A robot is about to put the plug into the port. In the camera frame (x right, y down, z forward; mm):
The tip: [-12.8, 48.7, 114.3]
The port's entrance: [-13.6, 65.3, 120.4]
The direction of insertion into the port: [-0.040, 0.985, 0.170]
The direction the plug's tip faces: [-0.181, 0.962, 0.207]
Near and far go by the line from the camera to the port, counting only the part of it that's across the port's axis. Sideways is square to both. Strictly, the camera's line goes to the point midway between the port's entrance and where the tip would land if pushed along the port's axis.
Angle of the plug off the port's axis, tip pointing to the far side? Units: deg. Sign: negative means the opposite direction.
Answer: +3
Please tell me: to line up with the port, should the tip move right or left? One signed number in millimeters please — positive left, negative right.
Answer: -0.2
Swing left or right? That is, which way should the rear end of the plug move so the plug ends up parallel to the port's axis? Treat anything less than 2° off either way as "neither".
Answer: left
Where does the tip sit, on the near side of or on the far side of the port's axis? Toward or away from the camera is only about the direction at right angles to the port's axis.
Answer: near side
